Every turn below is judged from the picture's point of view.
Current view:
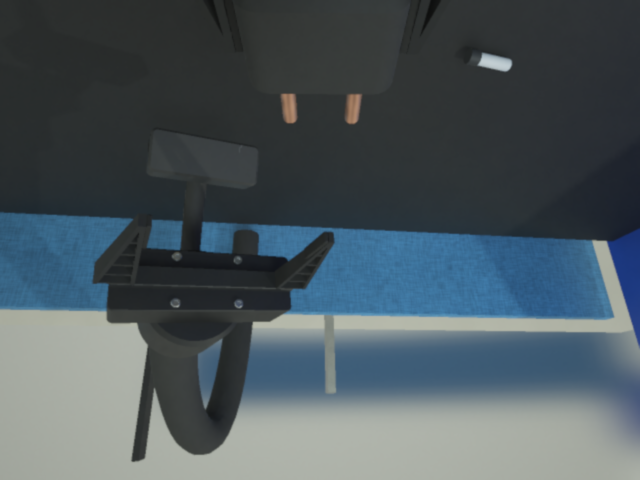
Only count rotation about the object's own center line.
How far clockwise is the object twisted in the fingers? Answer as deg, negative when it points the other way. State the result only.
0
